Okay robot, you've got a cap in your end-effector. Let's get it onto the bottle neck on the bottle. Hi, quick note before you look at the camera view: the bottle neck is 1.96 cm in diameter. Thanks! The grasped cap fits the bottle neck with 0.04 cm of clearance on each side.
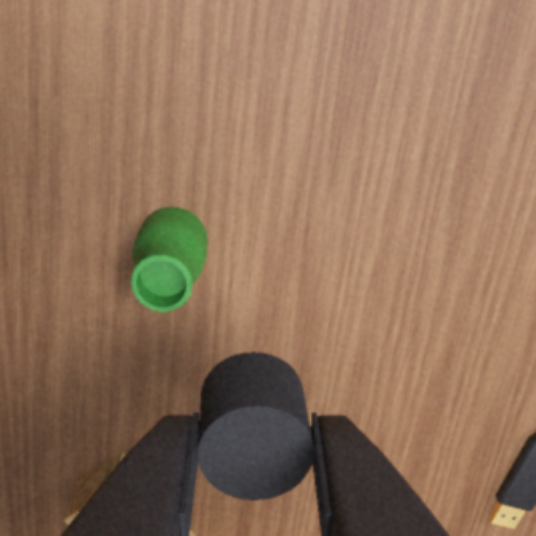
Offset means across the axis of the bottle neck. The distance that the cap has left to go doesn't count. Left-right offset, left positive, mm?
-28.2 mm

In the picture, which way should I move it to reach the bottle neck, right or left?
left
